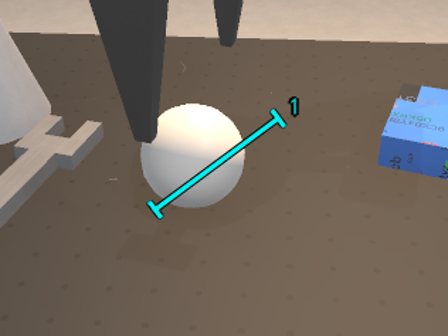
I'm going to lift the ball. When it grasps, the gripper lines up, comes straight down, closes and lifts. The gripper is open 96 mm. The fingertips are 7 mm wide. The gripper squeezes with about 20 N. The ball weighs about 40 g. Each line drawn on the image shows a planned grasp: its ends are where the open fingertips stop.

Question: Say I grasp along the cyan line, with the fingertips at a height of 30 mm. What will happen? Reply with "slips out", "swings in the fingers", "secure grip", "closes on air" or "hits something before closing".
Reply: slips out
